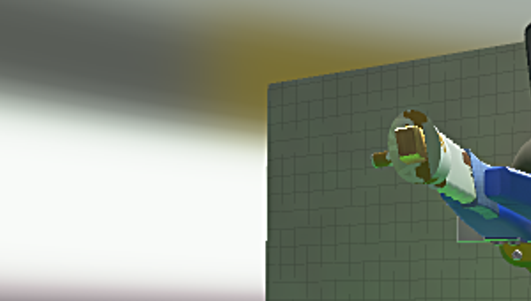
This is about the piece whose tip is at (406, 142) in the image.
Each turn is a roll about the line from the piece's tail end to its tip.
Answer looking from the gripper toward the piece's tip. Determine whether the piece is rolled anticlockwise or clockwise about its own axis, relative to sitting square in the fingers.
Clockwise

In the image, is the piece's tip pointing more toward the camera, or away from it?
Toward
